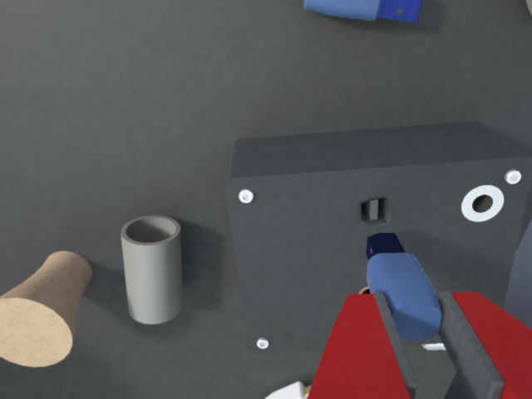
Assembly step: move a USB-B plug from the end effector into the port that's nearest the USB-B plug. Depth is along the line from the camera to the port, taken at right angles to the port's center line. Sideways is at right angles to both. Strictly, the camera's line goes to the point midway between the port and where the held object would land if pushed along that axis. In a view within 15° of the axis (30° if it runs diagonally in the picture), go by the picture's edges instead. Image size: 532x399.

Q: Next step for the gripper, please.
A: Tilt the USB-B plug's rear end 2° farther from the camera, pivoting on its tip. Turn it 3° counterclockwise, as seen from its rear end. Shift the USB-B plug 2 mm right and 6 mm closer to the camera. Then push it straight in.
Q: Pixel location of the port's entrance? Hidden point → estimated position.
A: [374, 211]
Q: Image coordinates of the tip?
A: [379, 245]
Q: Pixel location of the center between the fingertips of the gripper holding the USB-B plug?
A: [408, 307]
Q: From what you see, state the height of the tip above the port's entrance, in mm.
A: 8 mm
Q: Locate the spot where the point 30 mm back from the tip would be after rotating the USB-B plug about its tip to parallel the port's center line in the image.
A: [412, 322]
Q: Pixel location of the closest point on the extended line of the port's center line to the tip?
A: [381, 225]
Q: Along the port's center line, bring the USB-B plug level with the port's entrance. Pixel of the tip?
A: [373, 229]
